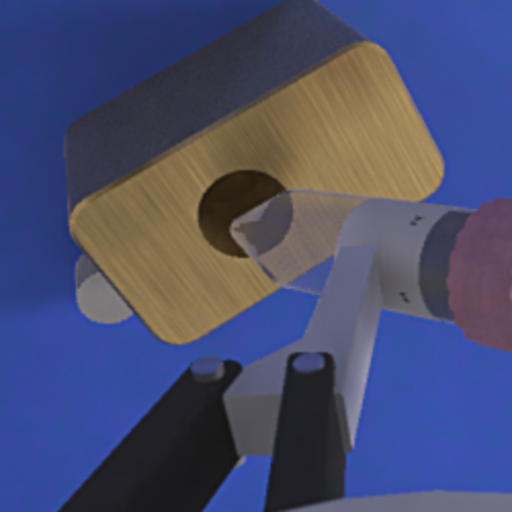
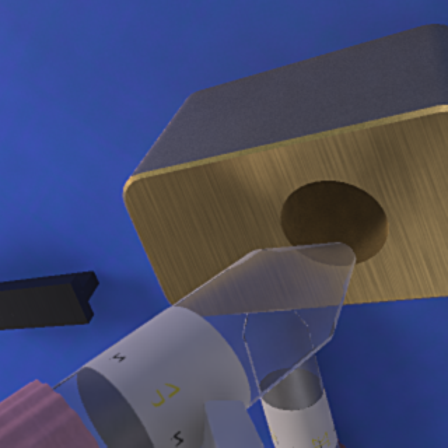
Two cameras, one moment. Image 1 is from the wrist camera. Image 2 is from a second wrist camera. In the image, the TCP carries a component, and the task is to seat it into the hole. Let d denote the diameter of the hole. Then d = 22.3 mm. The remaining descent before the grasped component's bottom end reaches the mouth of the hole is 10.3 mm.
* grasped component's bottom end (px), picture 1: [240, 229]
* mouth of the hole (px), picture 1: [246, 214]
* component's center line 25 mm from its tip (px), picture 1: [314, 241]
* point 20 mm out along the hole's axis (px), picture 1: [262, 246]
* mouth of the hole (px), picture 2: [332, 224]
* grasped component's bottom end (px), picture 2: [343, 253]
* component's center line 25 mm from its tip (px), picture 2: [267, 311]
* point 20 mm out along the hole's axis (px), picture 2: [325, 272]
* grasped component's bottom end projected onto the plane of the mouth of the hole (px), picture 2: [346, 229]
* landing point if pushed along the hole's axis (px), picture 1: [233, 213]
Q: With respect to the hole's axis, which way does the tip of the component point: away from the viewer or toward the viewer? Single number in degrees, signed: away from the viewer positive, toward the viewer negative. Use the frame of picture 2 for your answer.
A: -8
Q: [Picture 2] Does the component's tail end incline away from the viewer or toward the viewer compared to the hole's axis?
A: away
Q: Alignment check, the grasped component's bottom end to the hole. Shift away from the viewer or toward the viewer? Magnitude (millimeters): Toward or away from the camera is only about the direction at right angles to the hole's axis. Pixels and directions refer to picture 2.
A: 1 mm toward
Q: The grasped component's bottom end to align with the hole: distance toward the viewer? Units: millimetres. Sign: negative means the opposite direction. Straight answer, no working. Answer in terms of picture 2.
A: +1
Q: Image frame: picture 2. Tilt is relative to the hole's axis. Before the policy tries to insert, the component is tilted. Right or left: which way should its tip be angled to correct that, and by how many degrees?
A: Left, 30 degrees
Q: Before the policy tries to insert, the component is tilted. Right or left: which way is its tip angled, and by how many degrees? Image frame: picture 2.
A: Right, 30 degrees
